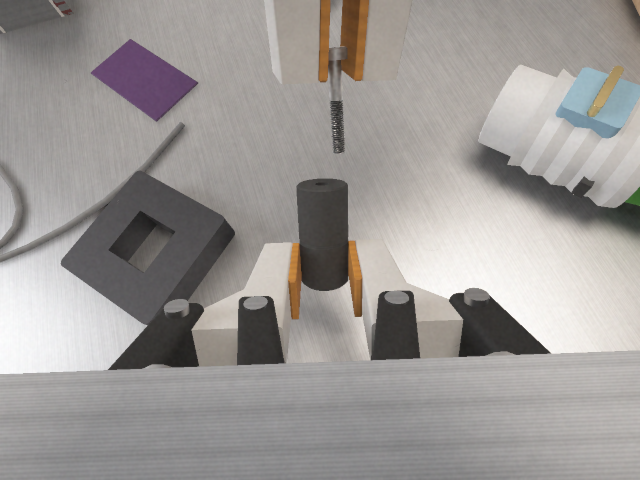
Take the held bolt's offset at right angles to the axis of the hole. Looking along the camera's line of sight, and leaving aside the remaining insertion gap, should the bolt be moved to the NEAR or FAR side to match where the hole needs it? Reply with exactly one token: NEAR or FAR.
FAR

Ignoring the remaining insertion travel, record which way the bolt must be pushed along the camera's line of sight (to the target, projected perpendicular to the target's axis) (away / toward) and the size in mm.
Away, 8.9 mm

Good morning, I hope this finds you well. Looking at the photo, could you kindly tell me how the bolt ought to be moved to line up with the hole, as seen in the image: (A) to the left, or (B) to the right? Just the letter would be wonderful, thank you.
A

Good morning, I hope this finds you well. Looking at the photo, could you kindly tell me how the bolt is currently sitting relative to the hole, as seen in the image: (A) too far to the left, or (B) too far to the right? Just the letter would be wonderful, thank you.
B

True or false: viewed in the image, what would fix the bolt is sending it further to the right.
False

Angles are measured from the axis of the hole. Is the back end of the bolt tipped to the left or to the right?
left

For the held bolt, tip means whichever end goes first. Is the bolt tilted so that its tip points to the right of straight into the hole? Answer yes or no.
yes

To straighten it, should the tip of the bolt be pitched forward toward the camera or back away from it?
The tip should be pitched forward toward the camera.
